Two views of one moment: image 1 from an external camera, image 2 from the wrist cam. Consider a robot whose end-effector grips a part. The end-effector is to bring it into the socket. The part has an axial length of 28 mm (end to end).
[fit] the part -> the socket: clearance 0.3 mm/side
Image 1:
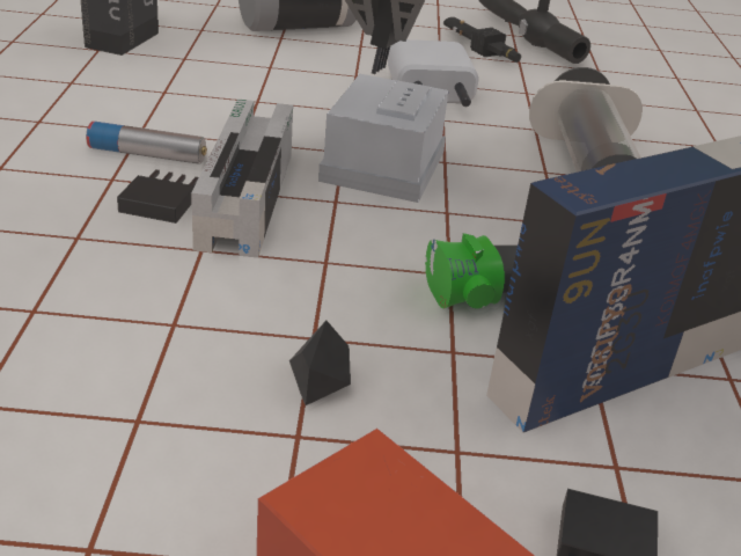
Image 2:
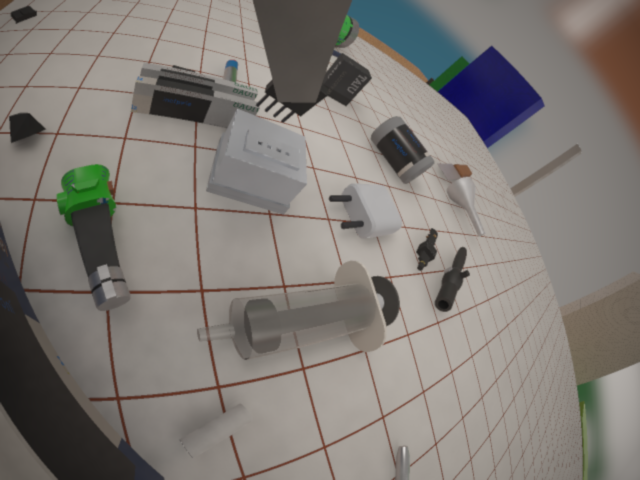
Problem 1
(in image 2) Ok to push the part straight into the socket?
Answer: No. Swing the part's tail end 12° left, pivoting on its lower end. Move the part 11.1 mm right and 6.2 mm closer to the camera. Then guide it straight in.
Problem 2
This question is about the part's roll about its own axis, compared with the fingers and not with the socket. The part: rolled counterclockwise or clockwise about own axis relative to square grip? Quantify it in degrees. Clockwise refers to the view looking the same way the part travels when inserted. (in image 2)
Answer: counterclockwise, 1°
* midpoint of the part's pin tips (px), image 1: (378, 70)
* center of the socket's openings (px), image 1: (405, 96)
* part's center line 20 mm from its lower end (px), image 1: (391, 15)
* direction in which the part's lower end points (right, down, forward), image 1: [-0.23, 0.89, 0.40]
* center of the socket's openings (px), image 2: (274, 148)
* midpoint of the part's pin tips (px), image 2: (269, 113)
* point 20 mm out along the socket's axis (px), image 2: (294, 119)
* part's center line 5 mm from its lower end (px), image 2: (276, 107)
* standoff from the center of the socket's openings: 11.7 mm
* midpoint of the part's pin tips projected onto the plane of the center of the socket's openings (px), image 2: (259, 130)
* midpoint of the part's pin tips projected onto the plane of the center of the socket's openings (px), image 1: (375, 100)
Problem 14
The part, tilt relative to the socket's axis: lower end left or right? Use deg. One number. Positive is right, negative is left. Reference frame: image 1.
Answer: -8
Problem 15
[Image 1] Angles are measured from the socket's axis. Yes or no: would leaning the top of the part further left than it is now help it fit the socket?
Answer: yes
